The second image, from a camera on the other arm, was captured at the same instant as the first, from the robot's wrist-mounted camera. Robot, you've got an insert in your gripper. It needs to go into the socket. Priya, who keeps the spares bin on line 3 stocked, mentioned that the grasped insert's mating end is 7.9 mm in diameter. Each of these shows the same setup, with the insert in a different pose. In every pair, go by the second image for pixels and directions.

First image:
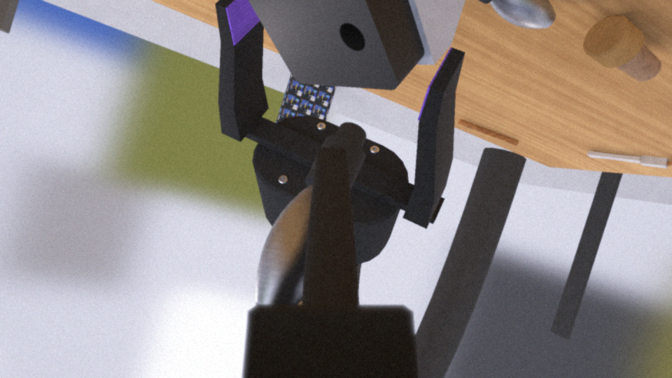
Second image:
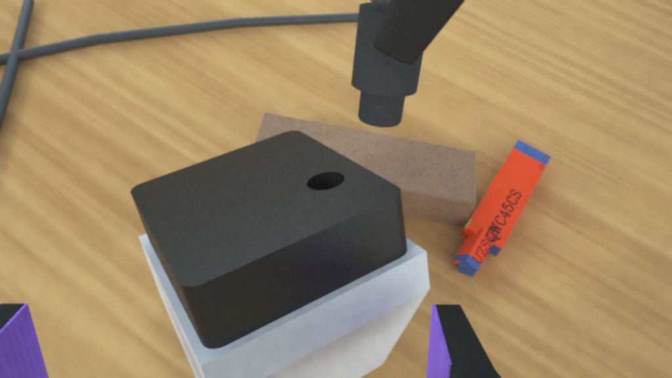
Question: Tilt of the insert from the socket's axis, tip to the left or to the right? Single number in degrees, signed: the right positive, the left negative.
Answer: -14
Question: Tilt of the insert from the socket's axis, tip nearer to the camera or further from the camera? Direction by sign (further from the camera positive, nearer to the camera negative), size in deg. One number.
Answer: 1
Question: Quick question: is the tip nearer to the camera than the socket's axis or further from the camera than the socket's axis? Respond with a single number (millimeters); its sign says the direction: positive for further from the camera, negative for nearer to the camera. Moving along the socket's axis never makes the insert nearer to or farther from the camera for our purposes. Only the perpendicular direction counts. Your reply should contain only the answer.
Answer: -13.3
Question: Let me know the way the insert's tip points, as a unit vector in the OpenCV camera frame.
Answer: [-0.09, 0.88, 0.47]

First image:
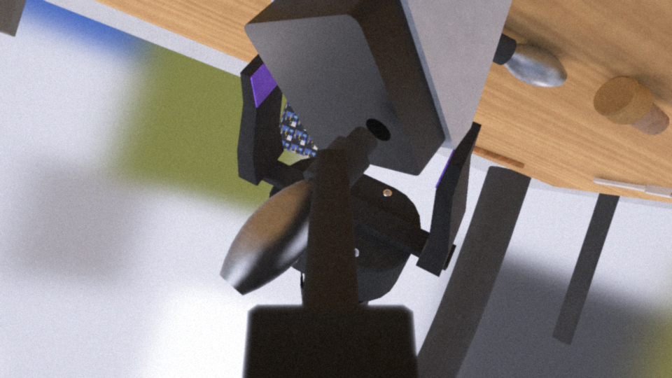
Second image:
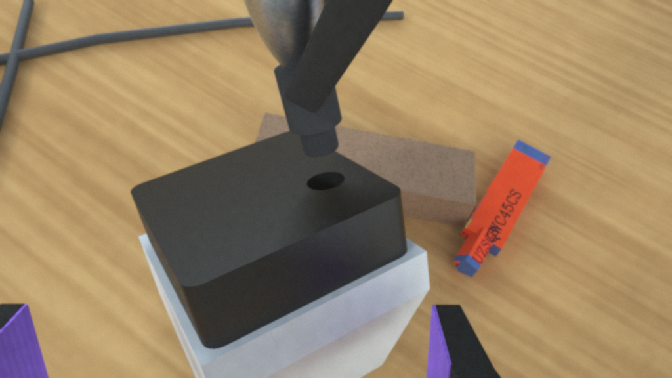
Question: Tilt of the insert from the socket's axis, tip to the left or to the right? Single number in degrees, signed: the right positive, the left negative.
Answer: 3
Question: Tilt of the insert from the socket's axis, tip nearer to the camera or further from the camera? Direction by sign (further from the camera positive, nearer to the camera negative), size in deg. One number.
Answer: 1
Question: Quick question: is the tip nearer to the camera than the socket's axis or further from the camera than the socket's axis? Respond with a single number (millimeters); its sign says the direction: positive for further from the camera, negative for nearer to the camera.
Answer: 3.7
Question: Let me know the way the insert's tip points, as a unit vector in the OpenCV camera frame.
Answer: [0.20, 0.85, 0.49]

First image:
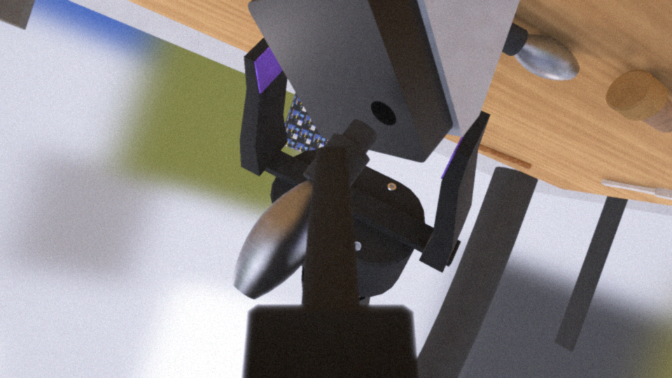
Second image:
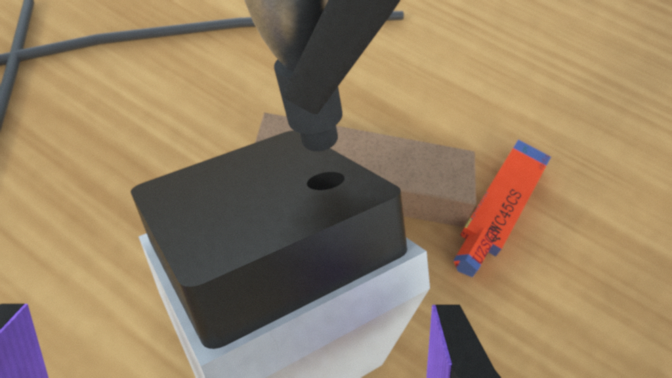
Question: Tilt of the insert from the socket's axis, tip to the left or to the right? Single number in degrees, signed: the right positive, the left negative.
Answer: 1
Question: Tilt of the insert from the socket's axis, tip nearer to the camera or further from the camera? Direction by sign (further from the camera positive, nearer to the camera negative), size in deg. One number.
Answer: 15
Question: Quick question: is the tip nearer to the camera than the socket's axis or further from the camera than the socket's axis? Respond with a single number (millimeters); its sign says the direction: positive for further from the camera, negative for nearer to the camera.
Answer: 2.7
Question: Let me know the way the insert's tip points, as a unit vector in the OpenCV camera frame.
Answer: [0.15, 0.72, 0.68]

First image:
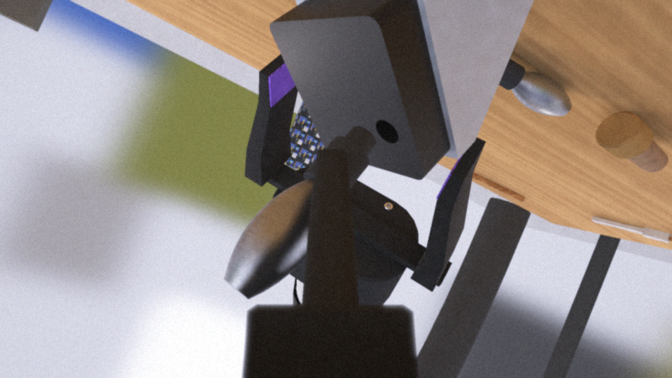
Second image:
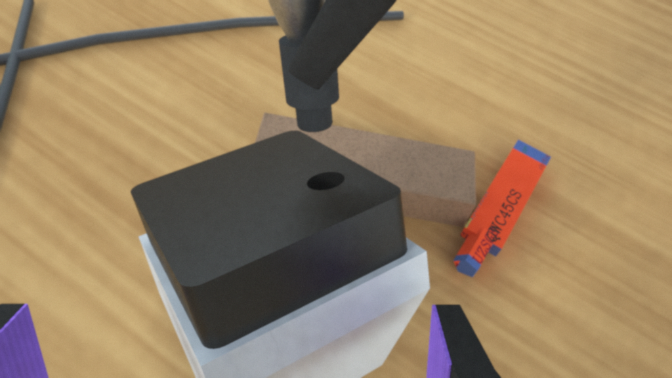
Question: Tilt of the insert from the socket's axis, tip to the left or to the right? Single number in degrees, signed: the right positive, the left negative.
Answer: -5
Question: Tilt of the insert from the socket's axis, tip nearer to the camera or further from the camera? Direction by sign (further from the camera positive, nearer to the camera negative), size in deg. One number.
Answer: 5
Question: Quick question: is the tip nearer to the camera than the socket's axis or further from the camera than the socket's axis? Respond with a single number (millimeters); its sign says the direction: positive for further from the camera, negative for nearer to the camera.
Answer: 7.3
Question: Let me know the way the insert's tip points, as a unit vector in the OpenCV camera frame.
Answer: [0.07, 0.84, 0.53]
